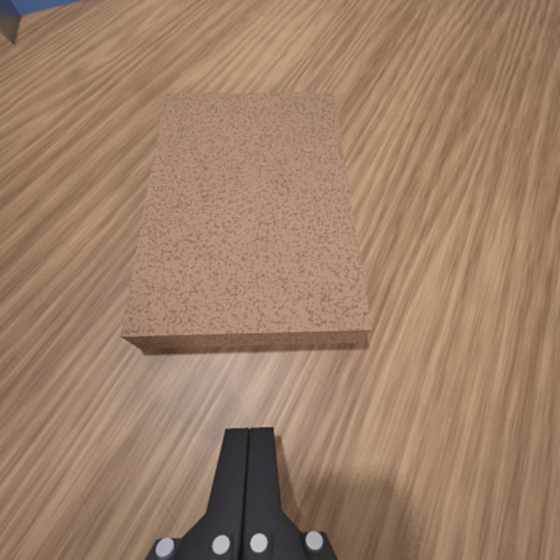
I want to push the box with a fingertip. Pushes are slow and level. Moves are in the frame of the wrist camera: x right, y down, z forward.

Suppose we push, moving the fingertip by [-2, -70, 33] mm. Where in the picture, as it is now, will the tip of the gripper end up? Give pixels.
[252, 276]

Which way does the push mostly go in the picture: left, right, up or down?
up

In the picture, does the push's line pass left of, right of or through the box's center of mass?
Through it

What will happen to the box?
It slides along with almost no turn.

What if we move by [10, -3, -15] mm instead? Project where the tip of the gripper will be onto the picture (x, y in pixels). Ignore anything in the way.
[275, 458]

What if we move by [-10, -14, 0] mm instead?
[225, 412]
